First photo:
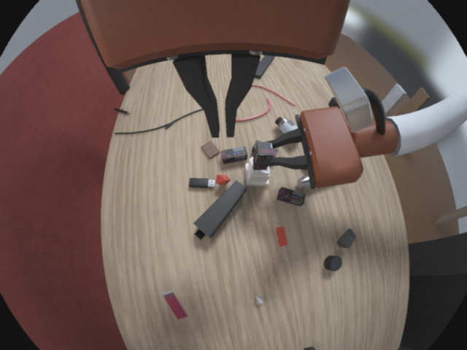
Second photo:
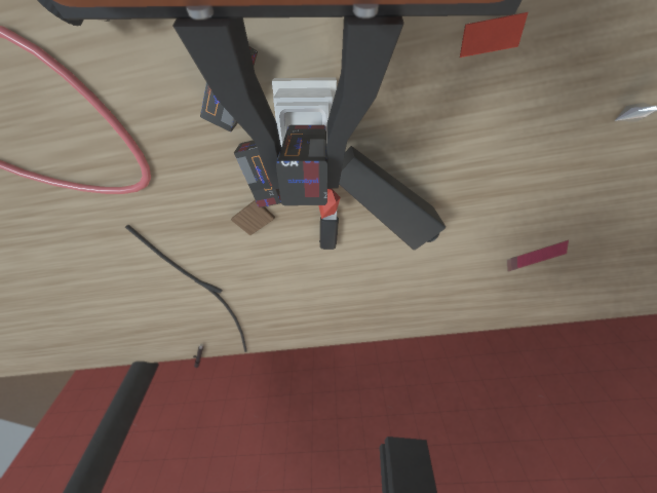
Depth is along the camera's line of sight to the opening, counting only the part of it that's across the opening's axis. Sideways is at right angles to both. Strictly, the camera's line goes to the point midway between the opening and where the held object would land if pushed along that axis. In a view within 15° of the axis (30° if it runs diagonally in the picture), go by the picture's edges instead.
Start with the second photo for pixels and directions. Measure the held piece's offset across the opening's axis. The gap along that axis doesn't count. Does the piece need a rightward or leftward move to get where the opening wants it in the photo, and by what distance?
Leftward, 2.8 mm
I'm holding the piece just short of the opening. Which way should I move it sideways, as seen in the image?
Left.
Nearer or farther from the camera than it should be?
farther
